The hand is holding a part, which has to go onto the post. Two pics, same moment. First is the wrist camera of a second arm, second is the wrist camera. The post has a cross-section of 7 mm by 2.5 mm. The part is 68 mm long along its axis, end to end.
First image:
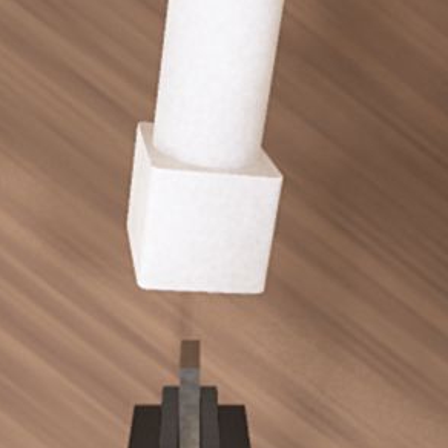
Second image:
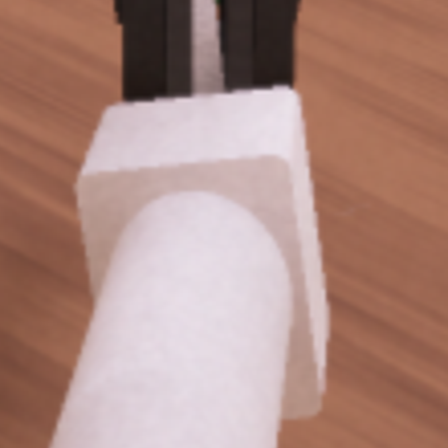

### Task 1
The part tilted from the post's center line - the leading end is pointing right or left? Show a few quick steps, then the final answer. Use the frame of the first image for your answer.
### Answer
Leading end at (190, 257)
20 mm back along its center line: (213, 92)
If it were straight, that would be at (191, 90)
The difference has a component of 21.6 px right
At about 9.06 px/mm, that's 21.6 / 9.06 = 2.4 mm
Its tail end leans asin(2.4 / 20) = 7° that way, so its leading end points left
=> Left
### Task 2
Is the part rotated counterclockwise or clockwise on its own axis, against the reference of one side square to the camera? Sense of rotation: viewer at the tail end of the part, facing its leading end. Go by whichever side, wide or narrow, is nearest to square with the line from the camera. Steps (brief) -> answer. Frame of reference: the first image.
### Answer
Across its leading end, its midline runs from (131, 254) to (248, 261)
Square to the camera, that would run from (131, 250) to (249, 265)
So it's rolled about 11° counterclockwise
=> Counterclockwise
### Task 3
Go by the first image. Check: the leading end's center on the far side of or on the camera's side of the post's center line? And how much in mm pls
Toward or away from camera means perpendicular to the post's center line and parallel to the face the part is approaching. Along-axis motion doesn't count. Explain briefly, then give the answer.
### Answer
The first image: leading end at (190, 257), post at (190, 353)
The second image: leading end at (216, 217), post at (210, 153)
Let g be the gap along the axis, d the offset away from the first image's camera, and s the offset to the right in the first image
s ≈ 0.0 mm
In the first image it looks 11.1 mm out along the axis: 0.87 g + 0.49 d = 11.1
In the second image it looks 4.6 mm out along the axis: 0.36 g + 0.93 d - 0.09 s = 4.6
Solving: g = 12.8 mm, d = 0.0 mm
=> 0.0 mm
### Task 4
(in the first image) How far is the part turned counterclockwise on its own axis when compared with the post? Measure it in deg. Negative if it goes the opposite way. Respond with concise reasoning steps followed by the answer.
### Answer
Across its leading end, its midline runs from (131, 254) to (248, 261)
Matched to the post, that would run from (131, 250) to (249, 264)
So it's rolled about 9° counterclockwise
=> +9
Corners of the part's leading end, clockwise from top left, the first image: (126, 225), (233, 231), (265, 295), (138, 289)
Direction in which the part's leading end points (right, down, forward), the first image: [-0.14, 0.94, 0.32]
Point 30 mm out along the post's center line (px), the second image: (227, 322)
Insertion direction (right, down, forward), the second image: [-0.05, -0.26, 0.96]
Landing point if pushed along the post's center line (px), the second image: (210, 153)
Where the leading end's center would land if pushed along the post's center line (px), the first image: (190, 353)
